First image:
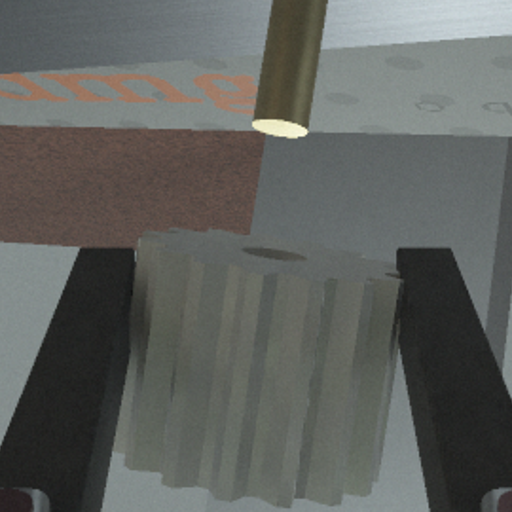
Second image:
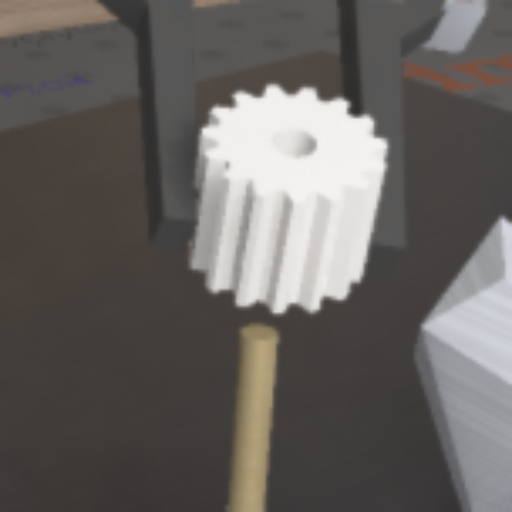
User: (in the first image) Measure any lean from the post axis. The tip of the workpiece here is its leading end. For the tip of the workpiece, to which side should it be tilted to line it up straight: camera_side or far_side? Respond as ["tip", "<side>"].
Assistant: ["tip", "far_side"]

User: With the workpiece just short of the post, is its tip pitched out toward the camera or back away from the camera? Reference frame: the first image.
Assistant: Out toward the camera

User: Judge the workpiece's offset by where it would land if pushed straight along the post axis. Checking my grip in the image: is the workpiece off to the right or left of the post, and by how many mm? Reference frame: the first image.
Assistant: Right, 1.6 mm

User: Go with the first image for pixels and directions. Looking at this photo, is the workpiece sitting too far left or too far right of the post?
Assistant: It's sitting too far right.

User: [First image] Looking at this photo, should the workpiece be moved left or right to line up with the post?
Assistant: It should be moved left.
